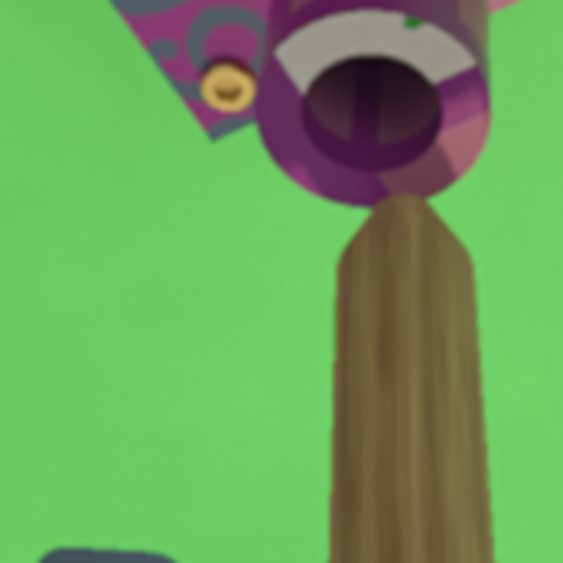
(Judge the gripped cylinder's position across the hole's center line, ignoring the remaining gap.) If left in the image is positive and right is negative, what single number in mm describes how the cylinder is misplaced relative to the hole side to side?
-2.7 mm
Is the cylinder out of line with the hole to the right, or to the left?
right
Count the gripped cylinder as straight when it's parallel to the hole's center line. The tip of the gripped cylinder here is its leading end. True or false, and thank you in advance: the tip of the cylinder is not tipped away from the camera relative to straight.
True
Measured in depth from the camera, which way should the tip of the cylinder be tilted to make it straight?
Away from the camera
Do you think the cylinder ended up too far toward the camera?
No
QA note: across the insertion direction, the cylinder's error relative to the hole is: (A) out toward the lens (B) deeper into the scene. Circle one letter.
B
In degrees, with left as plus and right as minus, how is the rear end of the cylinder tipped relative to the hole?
-2°
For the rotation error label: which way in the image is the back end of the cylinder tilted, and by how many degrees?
Right, 2°
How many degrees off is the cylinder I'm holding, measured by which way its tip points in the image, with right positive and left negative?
-2°
